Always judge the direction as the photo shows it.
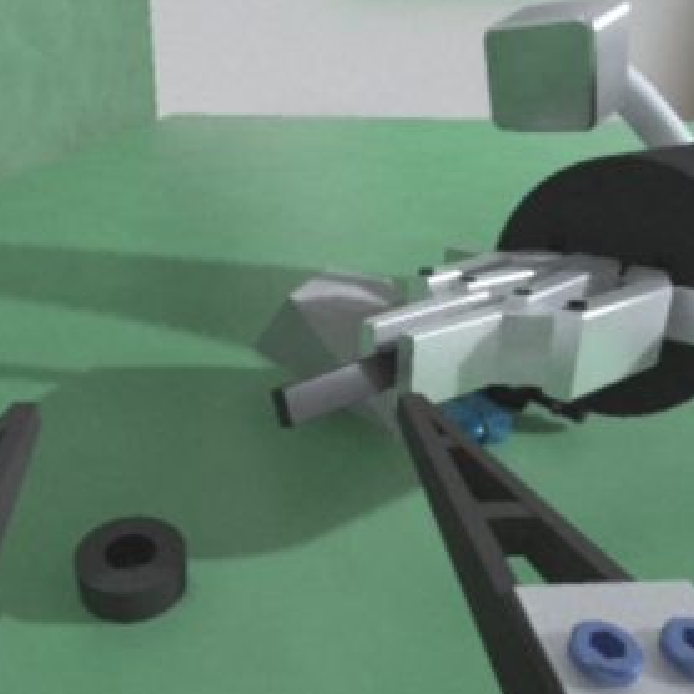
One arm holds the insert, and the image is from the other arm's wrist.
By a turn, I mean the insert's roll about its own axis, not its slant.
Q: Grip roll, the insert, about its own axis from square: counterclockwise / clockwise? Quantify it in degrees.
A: 22° counterclockwise
